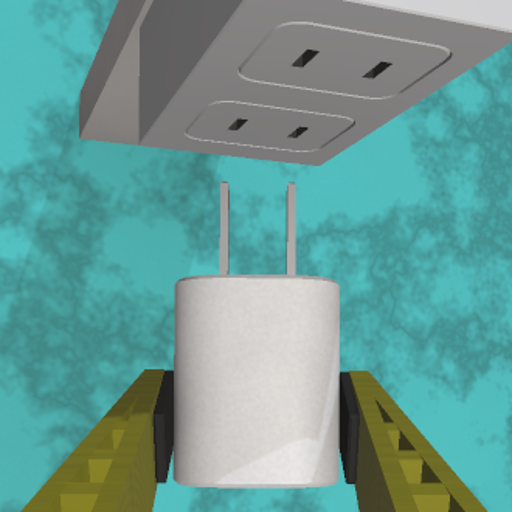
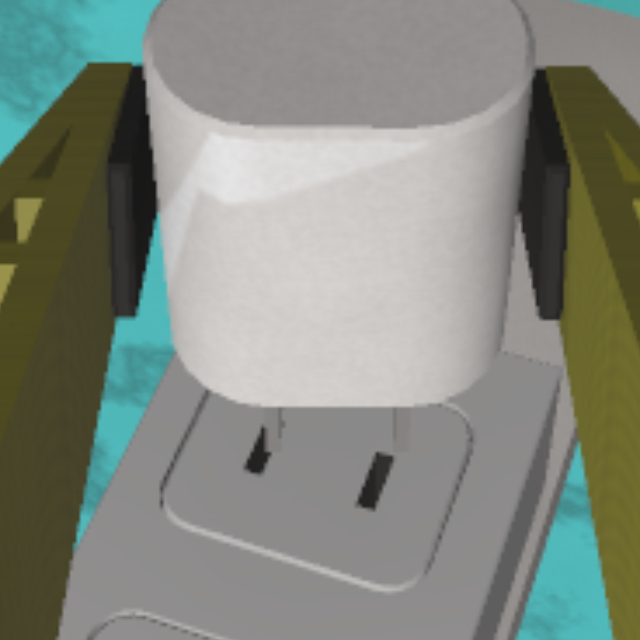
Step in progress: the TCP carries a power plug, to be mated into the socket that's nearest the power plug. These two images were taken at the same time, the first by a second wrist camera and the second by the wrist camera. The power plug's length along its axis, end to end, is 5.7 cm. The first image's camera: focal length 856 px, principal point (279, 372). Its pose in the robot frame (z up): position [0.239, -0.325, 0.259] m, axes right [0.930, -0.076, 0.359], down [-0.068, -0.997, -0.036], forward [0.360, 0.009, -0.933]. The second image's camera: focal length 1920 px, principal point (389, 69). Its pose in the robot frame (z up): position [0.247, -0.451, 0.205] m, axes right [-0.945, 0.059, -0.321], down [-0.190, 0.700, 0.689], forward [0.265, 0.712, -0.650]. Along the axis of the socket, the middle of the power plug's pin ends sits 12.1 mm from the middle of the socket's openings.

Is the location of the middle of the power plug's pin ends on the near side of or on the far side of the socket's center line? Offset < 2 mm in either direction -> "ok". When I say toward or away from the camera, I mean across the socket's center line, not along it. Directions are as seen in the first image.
near side
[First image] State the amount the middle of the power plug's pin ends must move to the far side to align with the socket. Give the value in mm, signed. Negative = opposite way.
3.2
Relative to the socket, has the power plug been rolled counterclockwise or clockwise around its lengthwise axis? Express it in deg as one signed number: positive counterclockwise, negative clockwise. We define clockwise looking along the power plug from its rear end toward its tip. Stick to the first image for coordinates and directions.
20
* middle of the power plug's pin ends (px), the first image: (257, 185)
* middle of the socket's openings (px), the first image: (268, 128)
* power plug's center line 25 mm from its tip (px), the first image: (257, 314)
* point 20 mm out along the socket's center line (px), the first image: (267, 229)
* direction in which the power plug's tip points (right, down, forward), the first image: [0.00, -1.00, 0.04]
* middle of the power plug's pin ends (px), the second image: (337, 427)
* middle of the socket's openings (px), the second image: (319, 463)
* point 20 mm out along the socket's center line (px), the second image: (318, 356)
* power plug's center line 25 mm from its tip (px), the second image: (338, 279)
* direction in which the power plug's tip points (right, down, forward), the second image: [-0.02, 0.68, 0.73]
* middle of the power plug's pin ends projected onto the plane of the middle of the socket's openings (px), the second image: (337, 490)
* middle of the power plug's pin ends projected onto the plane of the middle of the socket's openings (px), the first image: (258, 123)
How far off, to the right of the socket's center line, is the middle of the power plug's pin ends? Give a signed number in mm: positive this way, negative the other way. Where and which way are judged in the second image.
1.9
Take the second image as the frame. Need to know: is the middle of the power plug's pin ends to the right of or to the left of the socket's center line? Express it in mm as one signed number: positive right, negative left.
1.9
